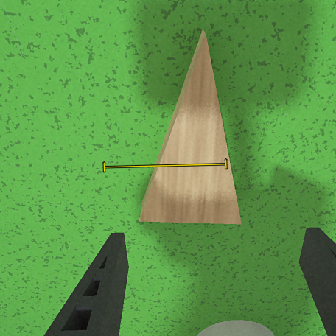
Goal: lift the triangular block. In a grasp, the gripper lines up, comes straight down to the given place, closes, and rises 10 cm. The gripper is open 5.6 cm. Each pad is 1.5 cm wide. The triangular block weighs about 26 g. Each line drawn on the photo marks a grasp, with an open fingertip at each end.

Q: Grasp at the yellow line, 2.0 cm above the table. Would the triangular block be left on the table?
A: Yes.
